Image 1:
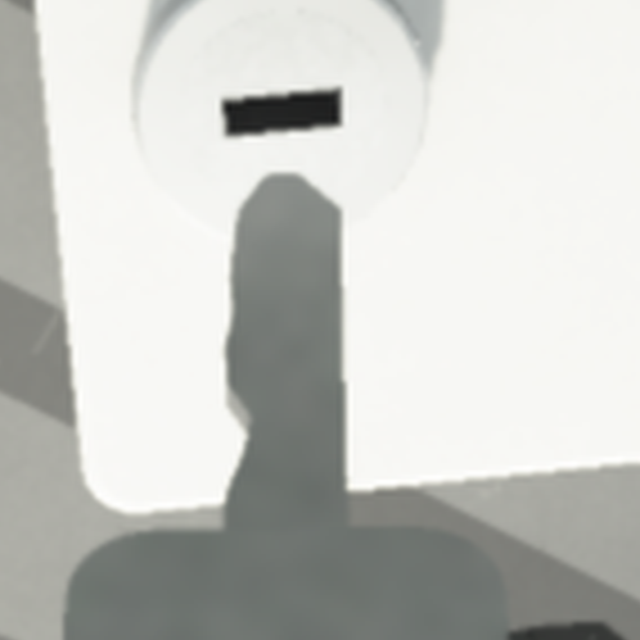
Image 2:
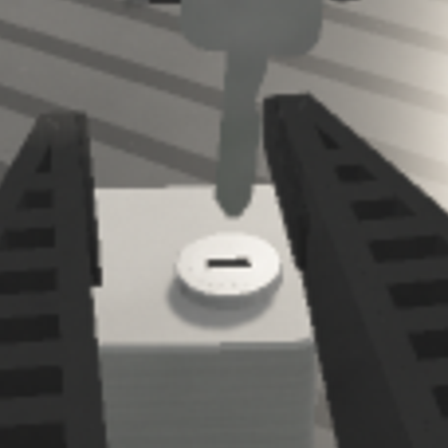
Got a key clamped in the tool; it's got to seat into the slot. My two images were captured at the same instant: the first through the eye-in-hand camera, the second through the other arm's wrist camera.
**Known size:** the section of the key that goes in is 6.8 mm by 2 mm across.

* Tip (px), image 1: x=282, y=186
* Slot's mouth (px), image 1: x=282, y=112
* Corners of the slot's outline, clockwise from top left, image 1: x=220, y=98, x=341, y=86, x=343, y=127, x=223, y=138
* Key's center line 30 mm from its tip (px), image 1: x=285, y=576
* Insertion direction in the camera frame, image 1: [-0.08, -0.56, 0.82]
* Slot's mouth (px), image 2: x=228, y=263
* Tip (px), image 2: x=233, y=216
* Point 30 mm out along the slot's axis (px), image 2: x=223, y=111
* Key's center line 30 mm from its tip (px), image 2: x=248, y=39
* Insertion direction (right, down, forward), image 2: [0.06, 0.85, 0.53]
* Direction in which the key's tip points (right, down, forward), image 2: [-0.07, 0.96, 0.26]
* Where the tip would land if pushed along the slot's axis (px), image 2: x=234, y=261
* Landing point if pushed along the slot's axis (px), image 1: x=266, y=122
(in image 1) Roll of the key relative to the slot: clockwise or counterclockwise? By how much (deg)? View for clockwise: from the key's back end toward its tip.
Clockwise, 2°
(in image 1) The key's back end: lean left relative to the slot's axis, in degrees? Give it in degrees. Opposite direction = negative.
9
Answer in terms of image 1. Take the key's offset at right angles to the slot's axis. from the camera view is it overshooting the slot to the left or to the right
to the left
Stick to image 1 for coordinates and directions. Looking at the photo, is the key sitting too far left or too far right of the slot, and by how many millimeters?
Too far left, 1.1 mm
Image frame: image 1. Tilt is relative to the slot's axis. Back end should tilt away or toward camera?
toward
